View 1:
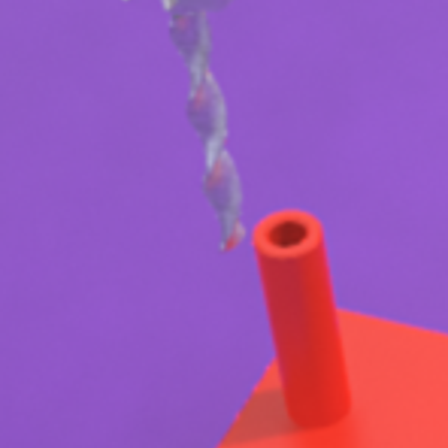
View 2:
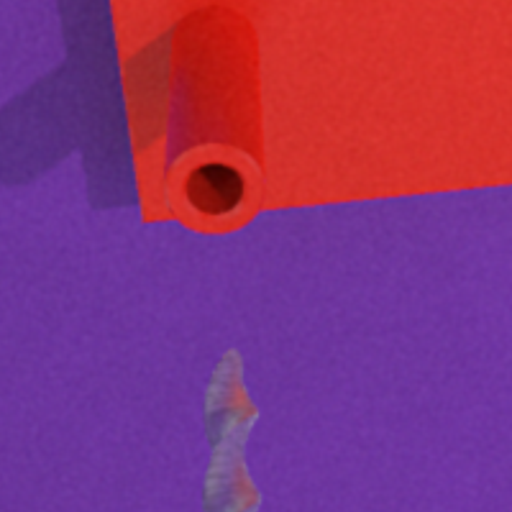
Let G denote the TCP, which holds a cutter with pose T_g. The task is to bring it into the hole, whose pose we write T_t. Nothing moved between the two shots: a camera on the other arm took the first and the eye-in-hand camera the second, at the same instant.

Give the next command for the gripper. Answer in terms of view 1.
Shift the cutter 7.4 mm to the right and 11.2 mm away from the viewer. Then guide it straight in.
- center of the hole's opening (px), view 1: (287, 232)
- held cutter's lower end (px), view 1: (232, 241)
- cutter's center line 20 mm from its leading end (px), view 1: (208, 122)
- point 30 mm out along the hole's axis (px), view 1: (255, 59)
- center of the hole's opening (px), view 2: (214, 191)
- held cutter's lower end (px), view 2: (230, 371)
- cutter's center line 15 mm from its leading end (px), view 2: (231, 469)
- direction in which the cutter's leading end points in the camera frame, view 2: [-0.03, -0.37, 0.93]
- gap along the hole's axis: 10.1 mm
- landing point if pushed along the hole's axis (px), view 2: (230, 313)
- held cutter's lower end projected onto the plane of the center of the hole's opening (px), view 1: (243, 296)
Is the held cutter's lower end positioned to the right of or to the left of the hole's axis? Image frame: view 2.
right
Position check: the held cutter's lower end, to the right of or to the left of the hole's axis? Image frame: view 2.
right
